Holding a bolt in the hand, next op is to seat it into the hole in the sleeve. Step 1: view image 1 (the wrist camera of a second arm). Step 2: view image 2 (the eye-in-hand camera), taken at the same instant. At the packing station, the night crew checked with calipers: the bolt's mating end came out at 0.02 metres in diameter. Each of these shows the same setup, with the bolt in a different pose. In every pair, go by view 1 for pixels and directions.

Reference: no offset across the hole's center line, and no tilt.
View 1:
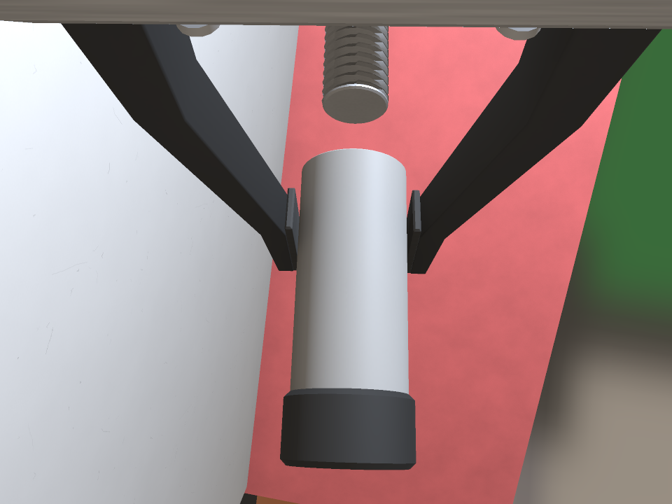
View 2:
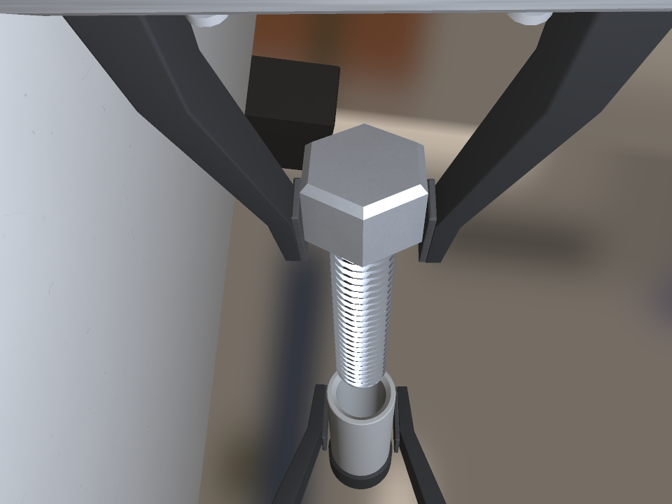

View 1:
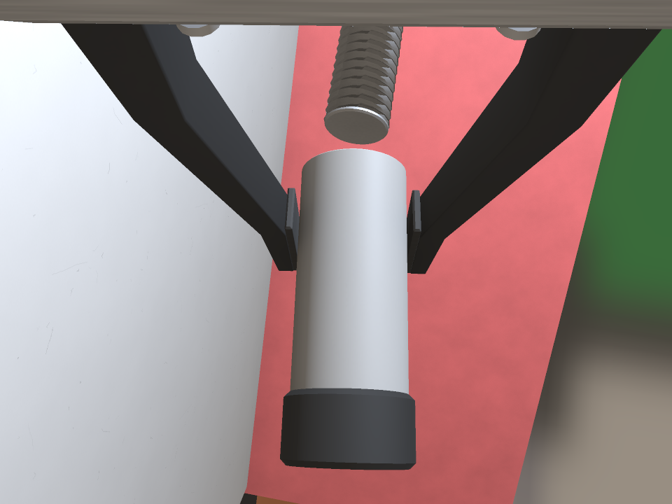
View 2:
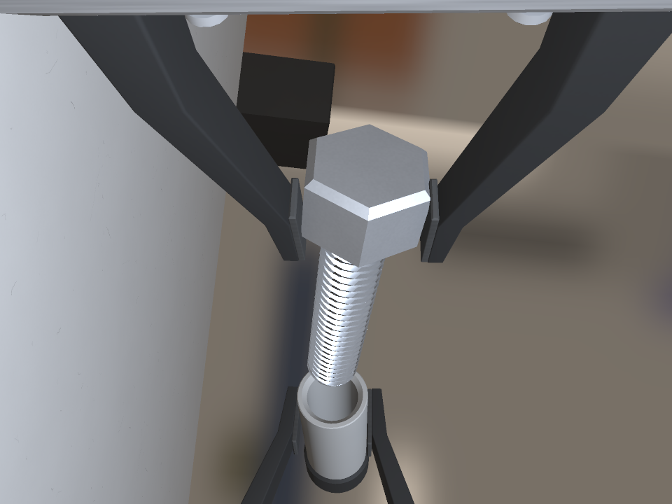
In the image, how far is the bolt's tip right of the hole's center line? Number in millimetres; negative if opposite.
0.3

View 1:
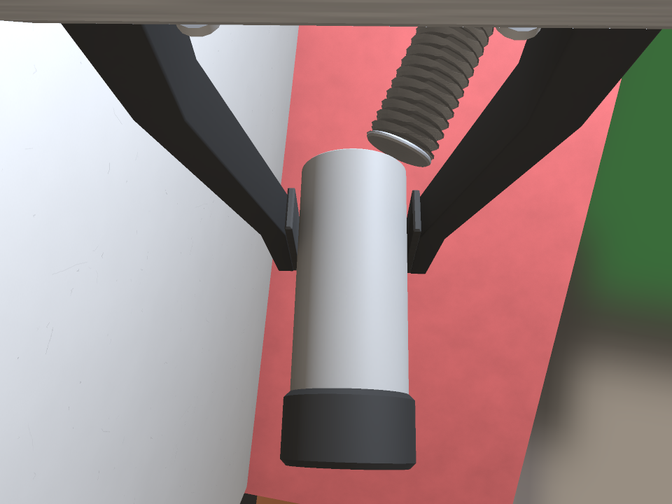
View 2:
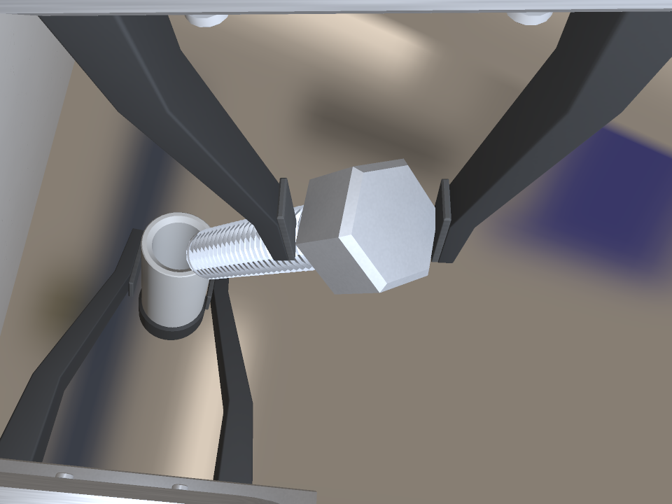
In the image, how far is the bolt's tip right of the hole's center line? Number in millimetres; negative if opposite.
12.0
